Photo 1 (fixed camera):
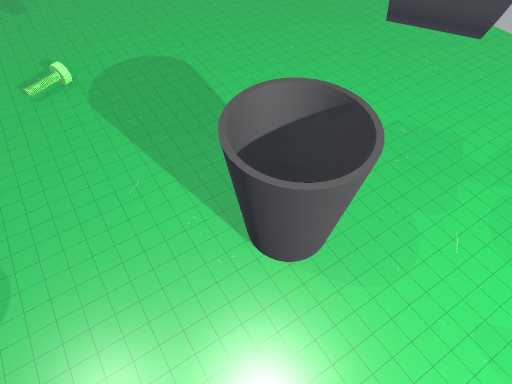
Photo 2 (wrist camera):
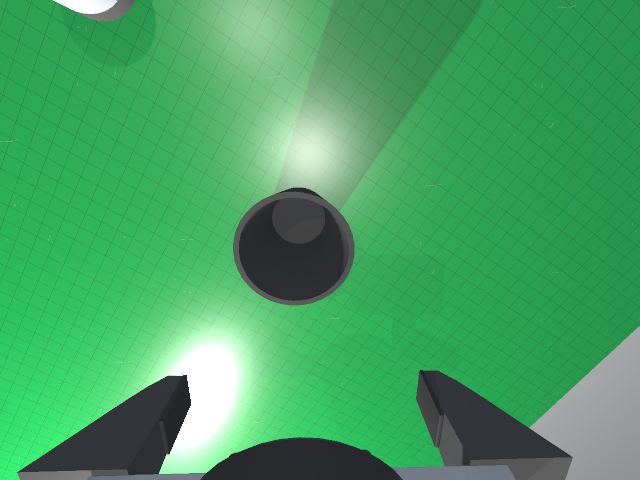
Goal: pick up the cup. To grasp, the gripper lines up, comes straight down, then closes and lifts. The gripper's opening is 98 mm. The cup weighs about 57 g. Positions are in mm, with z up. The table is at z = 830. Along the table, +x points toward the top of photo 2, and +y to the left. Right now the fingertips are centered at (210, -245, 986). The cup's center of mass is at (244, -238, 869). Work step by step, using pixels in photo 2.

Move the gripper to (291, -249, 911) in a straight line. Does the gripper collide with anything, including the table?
Path of the gripper's tip: (304, 386) to (311, 173)
Height above the table: 156 mm to 81 mm
Nothing is in the way.
Answer: No.
